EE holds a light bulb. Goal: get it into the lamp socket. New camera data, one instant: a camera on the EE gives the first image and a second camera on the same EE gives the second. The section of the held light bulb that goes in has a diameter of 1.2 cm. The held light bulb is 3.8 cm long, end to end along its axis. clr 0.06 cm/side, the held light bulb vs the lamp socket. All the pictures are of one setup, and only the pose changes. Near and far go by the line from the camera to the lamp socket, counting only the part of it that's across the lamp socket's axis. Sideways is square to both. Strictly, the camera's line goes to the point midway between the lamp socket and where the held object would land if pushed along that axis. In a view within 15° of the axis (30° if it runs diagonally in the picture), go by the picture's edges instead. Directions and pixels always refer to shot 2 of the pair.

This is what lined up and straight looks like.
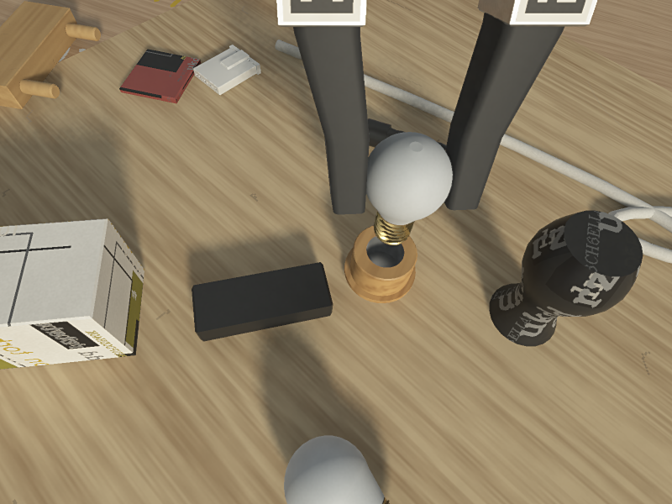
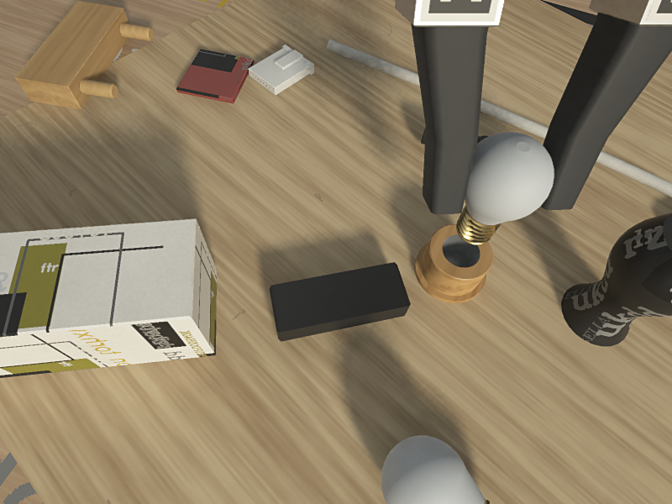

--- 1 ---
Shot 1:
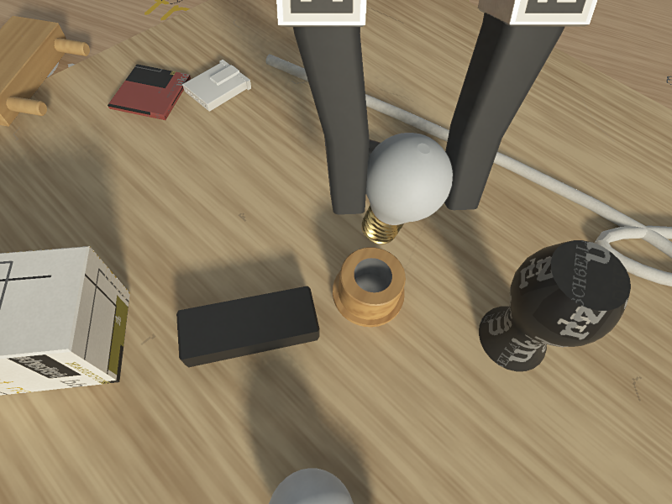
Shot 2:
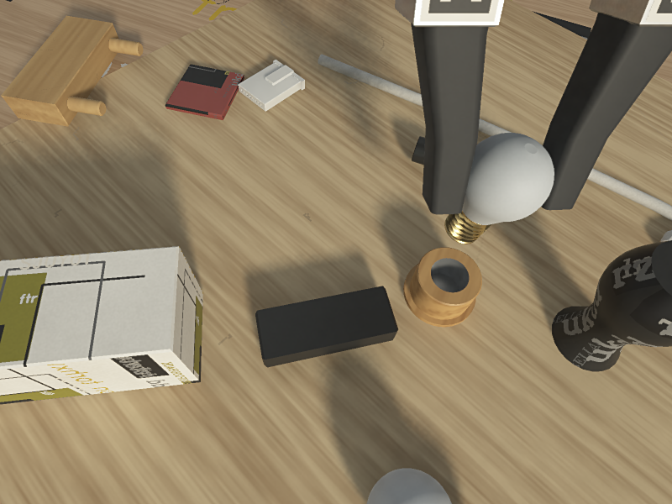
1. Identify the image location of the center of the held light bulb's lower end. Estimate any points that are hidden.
x=460, y=229

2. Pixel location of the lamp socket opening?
x=449, y=274

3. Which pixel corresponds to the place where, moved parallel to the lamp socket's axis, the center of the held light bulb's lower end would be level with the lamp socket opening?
x=447, y=254

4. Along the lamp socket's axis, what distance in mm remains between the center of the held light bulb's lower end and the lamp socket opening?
16 mm

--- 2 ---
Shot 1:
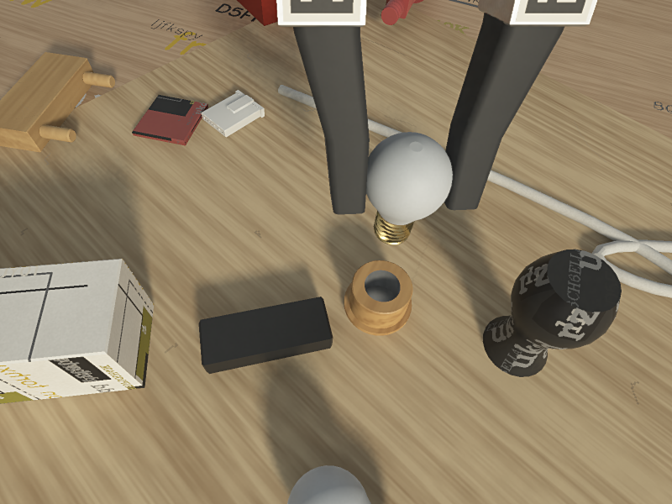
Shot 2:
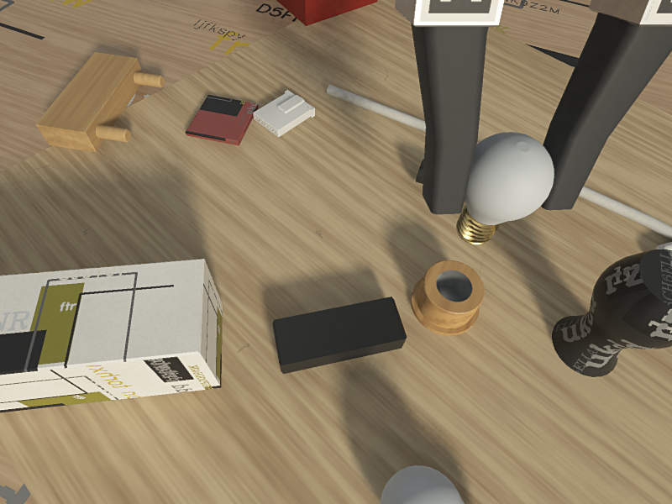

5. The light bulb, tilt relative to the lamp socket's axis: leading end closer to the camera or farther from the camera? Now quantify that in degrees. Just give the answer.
2.6° farther

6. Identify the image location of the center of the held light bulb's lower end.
x=473, y=230

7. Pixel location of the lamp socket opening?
x=454, y=285

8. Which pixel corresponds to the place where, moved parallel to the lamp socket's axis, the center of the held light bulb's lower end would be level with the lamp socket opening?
x=451, y=273

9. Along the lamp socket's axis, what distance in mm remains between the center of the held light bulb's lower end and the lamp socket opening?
27 mm

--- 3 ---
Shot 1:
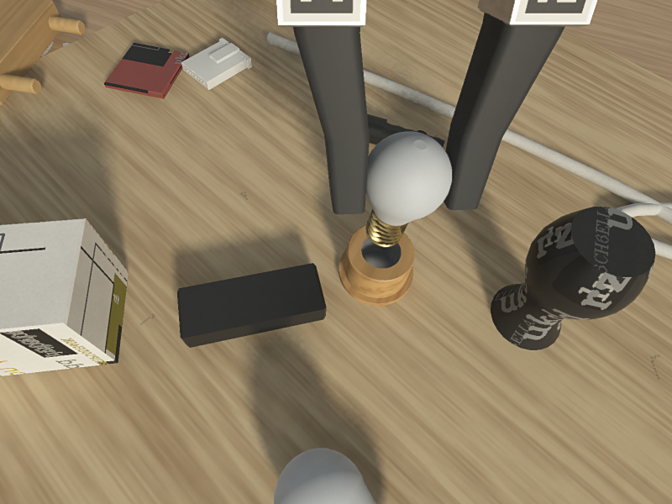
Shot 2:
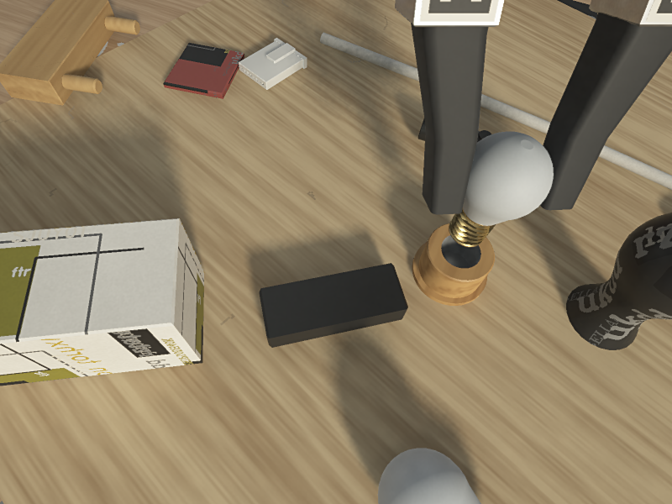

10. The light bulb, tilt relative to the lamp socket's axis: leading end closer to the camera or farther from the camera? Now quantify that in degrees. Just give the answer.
5.9° closer

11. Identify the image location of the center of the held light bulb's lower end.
x=465, y=232

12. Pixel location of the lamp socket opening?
x=461, y=250

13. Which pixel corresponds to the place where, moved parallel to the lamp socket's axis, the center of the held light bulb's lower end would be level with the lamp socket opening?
x=459, y=243

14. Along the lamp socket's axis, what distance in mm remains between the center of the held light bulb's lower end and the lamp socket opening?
7 mm

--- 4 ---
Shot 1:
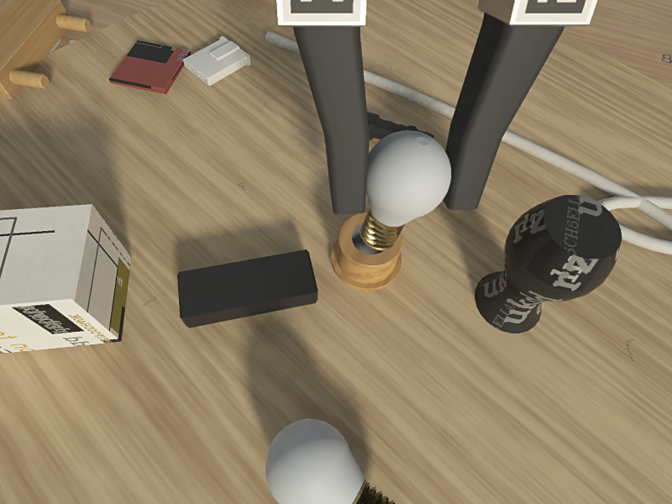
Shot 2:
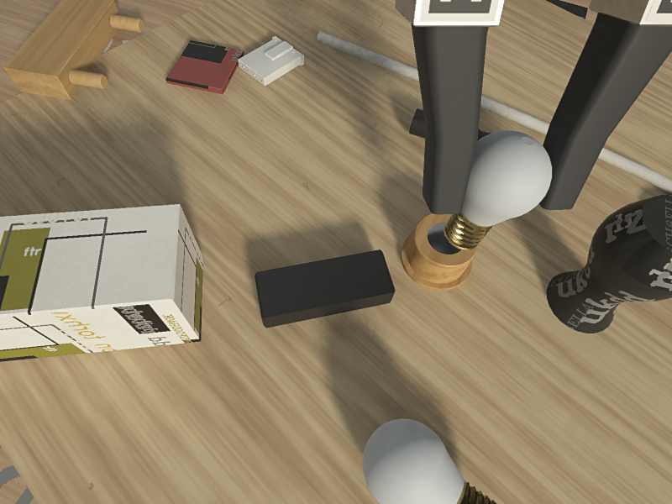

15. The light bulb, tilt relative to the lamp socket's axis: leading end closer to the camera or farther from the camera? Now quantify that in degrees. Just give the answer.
12.6° closer

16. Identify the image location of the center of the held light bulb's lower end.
x=460, y=236

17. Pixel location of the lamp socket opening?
x=446, y=238

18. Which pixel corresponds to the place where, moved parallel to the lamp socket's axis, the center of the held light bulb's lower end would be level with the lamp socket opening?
x=449, y=255

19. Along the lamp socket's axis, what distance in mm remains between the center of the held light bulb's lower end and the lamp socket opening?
12 mm

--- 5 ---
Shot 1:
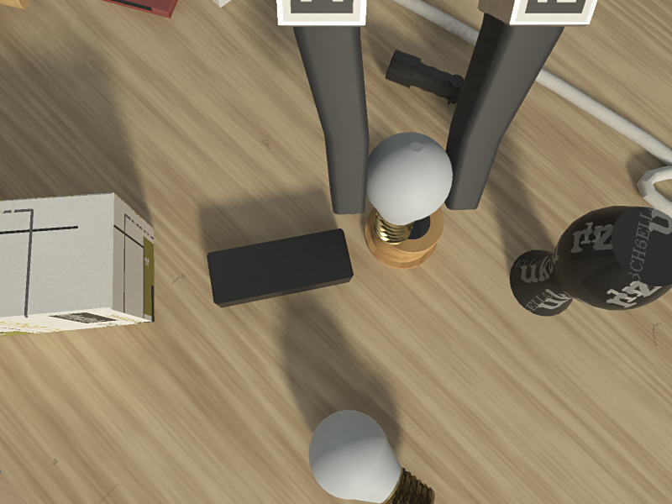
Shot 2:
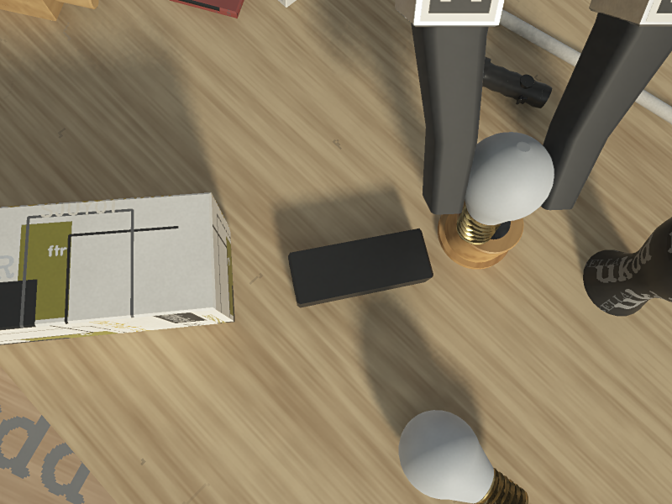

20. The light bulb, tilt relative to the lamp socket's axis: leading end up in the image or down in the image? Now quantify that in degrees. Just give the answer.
15.4° down

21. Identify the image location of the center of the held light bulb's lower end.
x=473, y=230

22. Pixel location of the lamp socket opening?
x=491, y=220

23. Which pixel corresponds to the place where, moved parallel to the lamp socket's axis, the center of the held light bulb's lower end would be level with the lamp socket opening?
x=471, y=231

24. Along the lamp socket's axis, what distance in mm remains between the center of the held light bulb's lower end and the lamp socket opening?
2 mm
